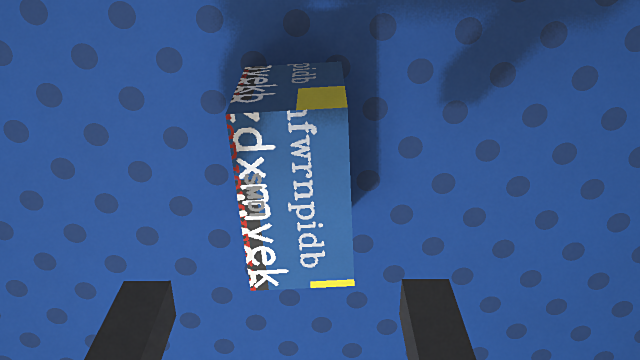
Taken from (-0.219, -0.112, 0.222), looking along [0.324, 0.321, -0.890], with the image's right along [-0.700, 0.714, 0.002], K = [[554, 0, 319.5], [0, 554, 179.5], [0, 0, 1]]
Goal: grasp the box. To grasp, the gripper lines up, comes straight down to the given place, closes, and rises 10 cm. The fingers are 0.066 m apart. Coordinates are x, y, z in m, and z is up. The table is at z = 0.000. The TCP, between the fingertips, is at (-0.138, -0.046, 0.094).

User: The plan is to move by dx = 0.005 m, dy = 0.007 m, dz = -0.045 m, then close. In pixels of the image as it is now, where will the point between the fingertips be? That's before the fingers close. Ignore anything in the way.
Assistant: (298, 237)

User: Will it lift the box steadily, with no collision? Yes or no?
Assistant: Yes
